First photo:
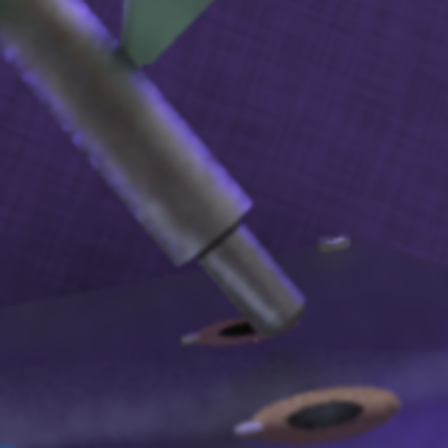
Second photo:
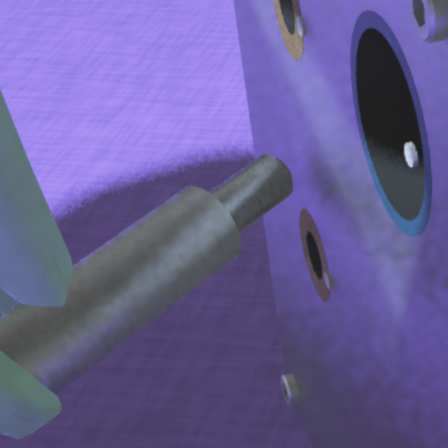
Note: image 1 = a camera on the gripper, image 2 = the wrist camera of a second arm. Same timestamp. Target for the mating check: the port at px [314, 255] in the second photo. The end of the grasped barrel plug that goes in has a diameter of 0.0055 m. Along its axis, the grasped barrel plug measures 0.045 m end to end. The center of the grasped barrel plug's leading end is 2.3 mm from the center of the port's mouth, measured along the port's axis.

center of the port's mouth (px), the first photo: (245, 329)
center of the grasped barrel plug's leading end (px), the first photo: (288, 323)
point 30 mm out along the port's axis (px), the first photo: (194, 45)
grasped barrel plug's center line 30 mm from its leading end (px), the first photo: (85, 79)
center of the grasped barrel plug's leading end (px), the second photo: (280, 172)
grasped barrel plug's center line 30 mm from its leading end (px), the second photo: (74, 321)
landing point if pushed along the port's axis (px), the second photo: (299, 167)
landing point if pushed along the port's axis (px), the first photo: (291, 346)
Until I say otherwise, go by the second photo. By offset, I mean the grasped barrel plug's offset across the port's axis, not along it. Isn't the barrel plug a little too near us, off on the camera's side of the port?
Yes
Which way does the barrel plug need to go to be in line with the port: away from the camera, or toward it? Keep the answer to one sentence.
It needs to go away from the camera.
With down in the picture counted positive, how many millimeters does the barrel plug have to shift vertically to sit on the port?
10 mm
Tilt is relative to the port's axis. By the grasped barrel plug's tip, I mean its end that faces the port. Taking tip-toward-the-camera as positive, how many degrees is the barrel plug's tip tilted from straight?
-22 degrees
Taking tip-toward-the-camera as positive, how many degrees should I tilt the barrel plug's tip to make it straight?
22 degrees
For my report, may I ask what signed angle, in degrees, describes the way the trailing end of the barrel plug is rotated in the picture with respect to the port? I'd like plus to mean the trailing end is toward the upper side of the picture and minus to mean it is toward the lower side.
-21°
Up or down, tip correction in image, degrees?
Down 21°
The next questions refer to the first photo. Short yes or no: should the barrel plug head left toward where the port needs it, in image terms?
Yes
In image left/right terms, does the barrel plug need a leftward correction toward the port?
Yes
